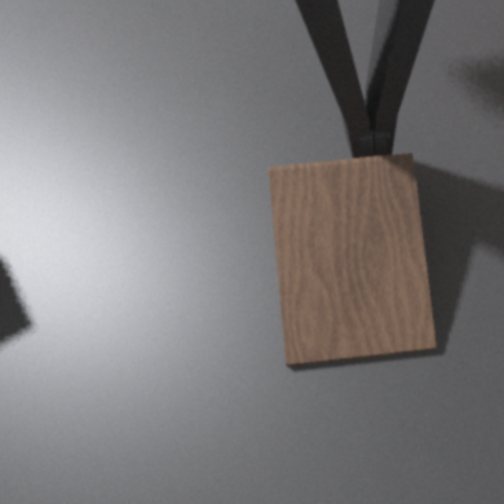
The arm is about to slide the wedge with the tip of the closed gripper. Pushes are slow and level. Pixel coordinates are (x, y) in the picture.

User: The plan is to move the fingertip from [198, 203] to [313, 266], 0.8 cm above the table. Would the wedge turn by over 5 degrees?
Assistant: Yes.
